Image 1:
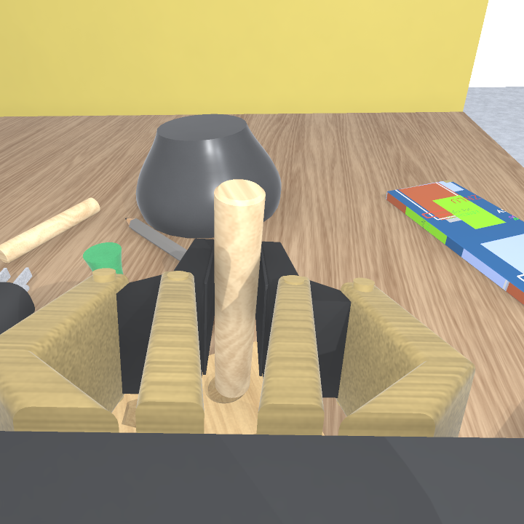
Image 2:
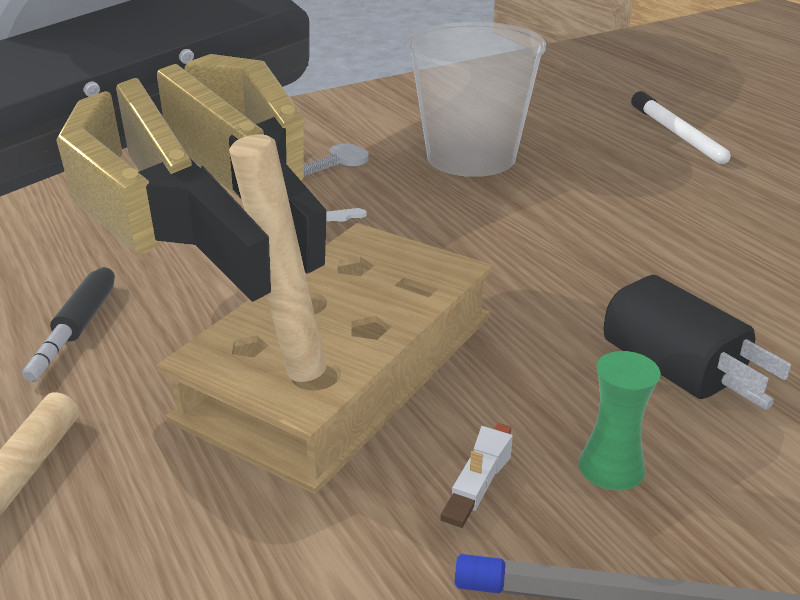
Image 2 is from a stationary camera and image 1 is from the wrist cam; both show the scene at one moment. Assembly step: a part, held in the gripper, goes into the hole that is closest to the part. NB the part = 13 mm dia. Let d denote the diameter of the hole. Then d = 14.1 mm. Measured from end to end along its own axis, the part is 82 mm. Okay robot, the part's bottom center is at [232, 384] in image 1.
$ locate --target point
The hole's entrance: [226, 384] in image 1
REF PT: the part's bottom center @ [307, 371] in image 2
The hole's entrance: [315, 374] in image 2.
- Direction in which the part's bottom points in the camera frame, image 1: [-0.07, 0.78, 0.62]
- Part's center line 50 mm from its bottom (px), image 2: [275, 240]
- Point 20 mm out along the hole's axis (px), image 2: [312, 324]
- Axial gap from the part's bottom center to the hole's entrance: 1.6 mm
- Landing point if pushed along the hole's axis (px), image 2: [307, 375]
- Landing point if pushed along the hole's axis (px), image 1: [232, 386]

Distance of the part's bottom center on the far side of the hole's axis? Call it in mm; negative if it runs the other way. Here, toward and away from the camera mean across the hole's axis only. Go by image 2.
-0.2

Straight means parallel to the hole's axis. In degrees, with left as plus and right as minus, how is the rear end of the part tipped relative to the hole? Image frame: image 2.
+7°

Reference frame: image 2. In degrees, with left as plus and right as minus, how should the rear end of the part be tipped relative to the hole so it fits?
-7°

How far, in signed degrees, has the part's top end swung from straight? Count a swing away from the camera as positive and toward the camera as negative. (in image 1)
-5°

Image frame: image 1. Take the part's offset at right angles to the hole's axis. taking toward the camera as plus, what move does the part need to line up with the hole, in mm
-1.6 mm
